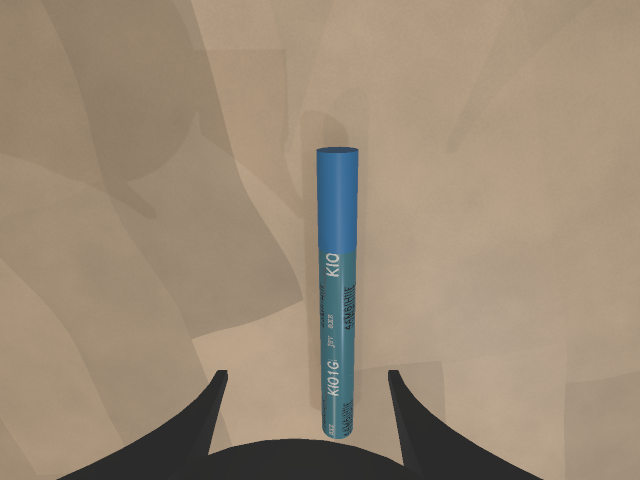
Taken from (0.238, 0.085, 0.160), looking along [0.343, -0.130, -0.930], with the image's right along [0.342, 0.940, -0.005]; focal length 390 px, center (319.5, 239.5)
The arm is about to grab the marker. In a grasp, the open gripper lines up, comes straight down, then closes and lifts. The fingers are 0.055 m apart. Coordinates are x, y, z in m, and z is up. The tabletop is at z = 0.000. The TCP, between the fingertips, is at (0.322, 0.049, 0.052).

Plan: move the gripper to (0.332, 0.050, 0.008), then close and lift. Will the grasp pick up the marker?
Yes
